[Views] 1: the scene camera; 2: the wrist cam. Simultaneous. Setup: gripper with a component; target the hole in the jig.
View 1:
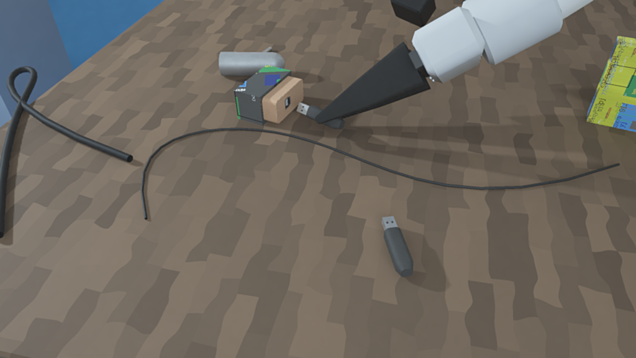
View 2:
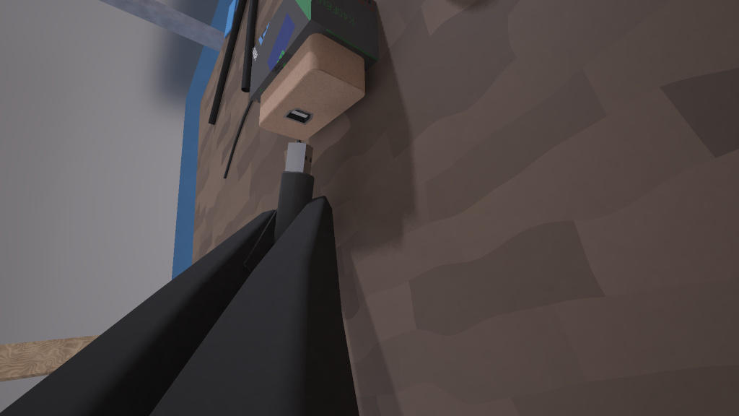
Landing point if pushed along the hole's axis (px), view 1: (287, 103)
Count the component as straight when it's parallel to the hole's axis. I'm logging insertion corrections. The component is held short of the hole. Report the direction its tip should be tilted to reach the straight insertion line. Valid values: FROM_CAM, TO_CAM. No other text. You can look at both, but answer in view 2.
FROM_CAM
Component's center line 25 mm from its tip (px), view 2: (294, 206)
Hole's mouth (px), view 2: (299, 115)
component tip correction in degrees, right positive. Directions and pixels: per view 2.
-5
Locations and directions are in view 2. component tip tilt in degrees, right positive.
5
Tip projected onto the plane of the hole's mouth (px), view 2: (302, 117)
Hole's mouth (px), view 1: (287, 102)
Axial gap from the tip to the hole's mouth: 13 mm
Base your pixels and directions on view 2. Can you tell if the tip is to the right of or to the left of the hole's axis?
Right
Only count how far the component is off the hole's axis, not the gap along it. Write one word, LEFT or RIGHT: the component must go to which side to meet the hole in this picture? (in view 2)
LEFT
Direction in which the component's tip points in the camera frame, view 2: [0.09, -0.99, 0.09]
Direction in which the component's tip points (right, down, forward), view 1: [-0.78, -0.40, 0.49]
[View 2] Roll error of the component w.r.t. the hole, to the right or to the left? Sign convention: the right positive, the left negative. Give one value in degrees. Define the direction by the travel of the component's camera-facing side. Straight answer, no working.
32
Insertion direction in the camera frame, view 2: [-0.03, -0.97, 0.25]
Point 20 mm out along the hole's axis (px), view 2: (298, 161)
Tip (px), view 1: (300, 106)
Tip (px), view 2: (301, 145)
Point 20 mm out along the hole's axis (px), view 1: (307, 107)
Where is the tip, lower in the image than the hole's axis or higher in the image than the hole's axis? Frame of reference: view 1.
Lower
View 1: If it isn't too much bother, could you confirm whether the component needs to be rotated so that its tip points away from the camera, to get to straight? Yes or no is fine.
No
